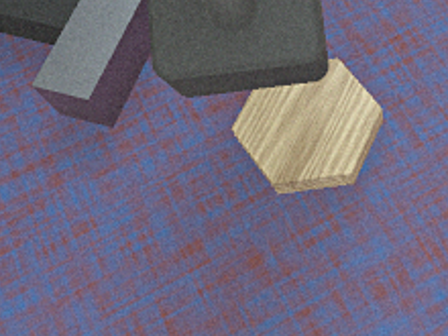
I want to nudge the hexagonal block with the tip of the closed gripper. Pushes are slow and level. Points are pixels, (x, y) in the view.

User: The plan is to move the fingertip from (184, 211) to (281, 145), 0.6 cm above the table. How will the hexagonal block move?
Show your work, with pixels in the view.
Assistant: In the view, it goes mostly right.
The center of mass is at (308, 124).
The push's line passes through the center of mass.
Pushing right, through the center of mass, slides it with almost no turn.
Answer: It slides along with almost no turn.
